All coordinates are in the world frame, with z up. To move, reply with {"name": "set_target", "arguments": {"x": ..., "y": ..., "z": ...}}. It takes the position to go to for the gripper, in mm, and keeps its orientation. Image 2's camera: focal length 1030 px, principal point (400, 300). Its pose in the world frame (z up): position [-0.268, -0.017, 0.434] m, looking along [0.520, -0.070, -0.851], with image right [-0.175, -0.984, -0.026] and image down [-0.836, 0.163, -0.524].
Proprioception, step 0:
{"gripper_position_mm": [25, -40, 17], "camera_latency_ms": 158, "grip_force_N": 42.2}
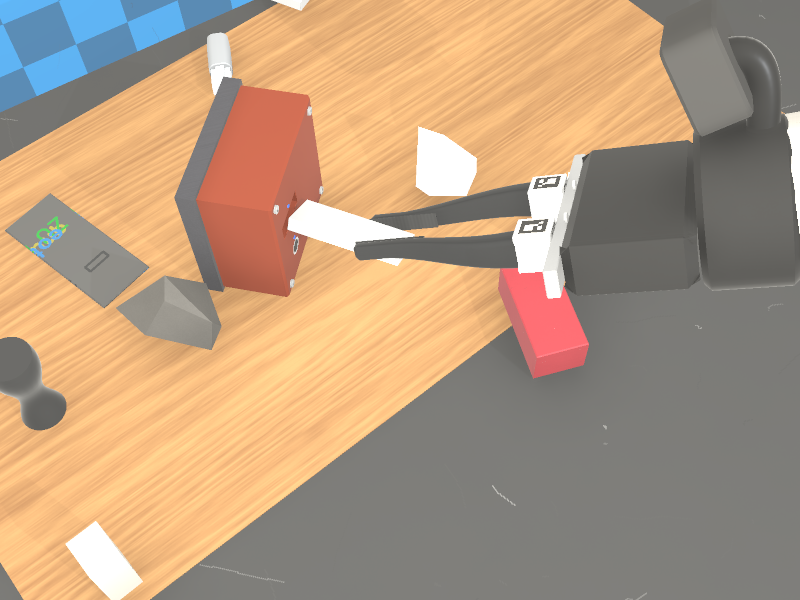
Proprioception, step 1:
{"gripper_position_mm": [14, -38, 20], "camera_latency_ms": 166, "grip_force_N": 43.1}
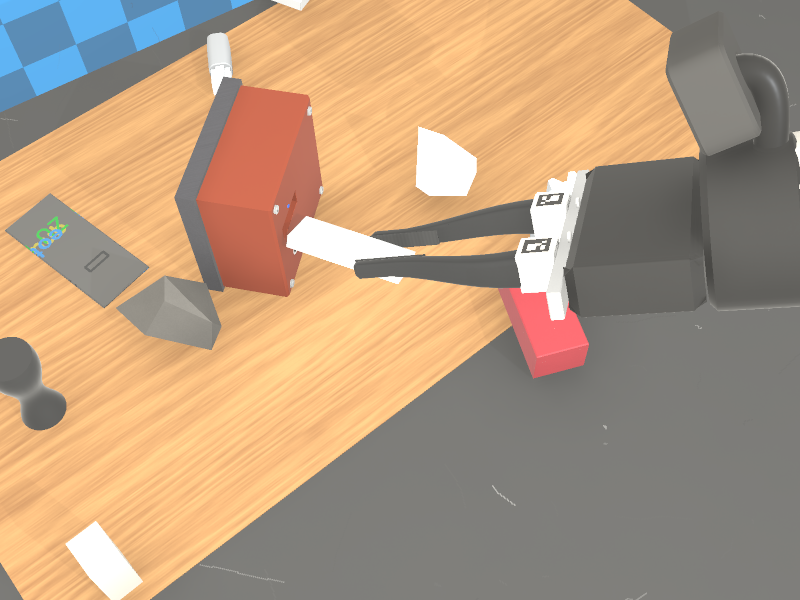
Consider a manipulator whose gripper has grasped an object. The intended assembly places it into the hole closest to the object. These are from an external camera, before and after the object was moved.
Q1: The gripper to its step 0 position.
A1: {"name": "set_target", "arguments": {"x": 25, "y": -40, "z": 17}}
